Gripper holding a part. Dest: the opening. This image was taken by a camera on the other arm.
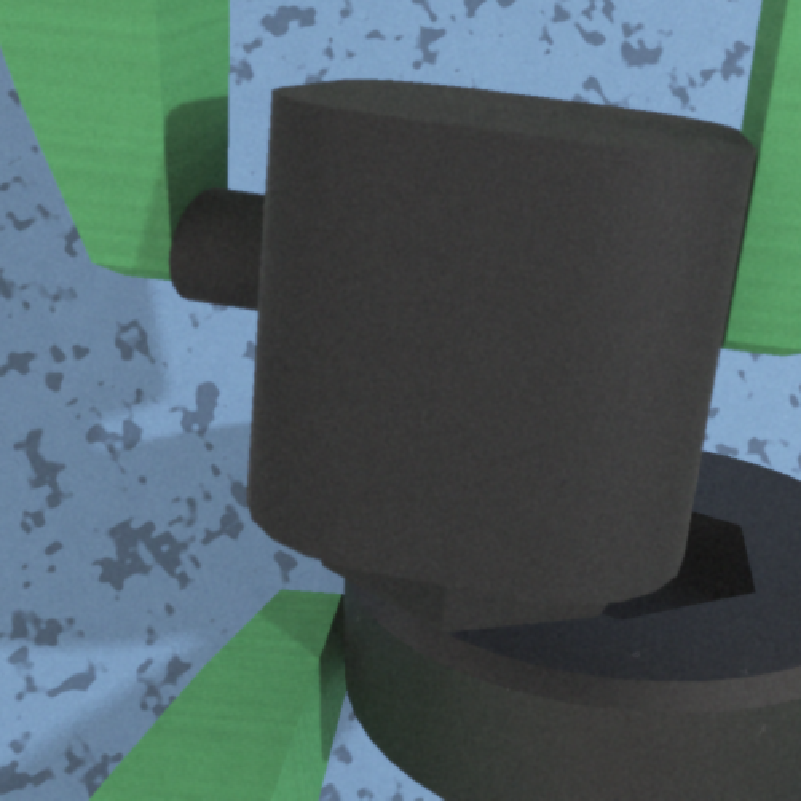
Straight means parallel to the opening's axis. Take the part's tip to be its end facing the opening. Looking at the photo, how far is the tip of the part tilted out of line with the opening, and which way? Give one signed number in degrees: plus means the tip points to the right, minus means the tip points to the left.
-5°
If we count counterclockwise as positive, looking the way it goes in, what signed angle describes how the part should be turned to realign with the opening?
2°
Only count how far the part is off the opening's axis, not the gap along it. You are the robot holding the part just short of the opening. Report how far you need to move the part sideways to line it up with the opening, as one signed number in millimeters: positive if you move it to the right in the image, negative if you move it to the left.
+14.9 mm
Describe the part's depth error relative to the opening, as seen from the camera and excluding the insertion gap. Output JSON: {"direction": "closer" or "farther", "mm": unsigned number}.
{"direction": "closer", "mm": 17.9}
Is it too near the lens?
Yes
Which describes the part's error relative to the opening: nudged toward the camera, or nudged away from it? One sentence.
It's nudged toward the camera.
